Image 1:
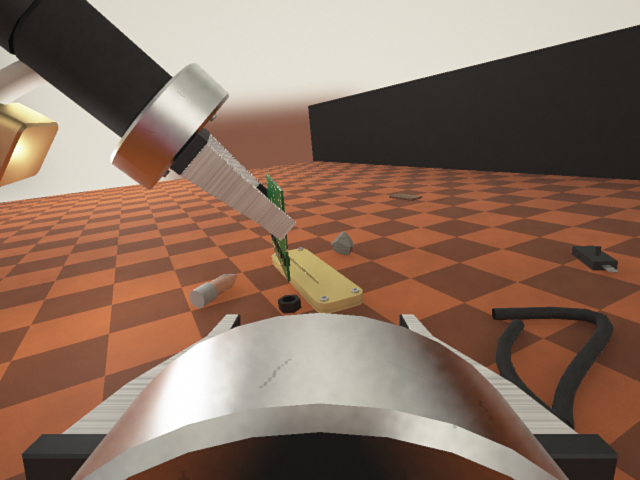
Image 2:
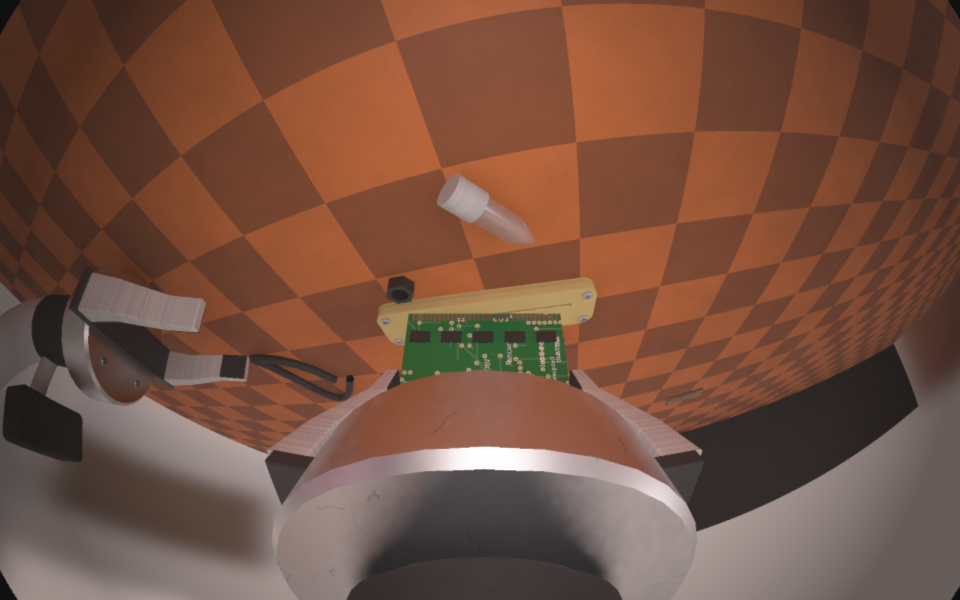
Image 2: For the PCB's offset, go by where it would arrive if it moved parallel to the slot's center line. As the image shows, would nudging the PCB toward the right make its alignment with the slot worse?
No

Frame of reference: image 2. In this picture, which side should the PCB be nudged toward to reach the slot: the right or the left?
It should be nudged toward the right.

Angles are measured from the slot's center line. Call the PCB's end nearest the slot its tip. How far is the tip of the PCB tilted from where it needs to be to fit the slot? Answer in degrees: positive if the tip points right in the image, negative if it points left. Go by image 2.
+4°

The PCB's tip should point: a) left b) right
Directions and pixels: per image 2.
a

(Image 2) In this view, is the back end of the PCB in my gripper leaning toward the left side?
Yes

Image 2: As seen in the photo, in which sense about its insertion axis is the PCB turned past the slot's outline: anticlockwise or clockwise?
clockwise

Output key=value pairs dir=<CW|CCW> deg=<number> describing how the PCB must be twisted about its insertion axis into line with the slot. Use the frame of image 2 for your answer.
dir=CCW deg=8

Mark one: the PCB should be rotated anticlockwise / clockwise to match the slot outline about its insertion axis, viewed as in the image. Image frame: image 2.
anticlockwise

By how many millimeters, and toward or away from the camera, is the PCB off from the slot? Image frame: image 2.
18.0 mm toward the camera.

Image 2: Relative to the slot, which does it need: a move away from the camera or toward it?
away
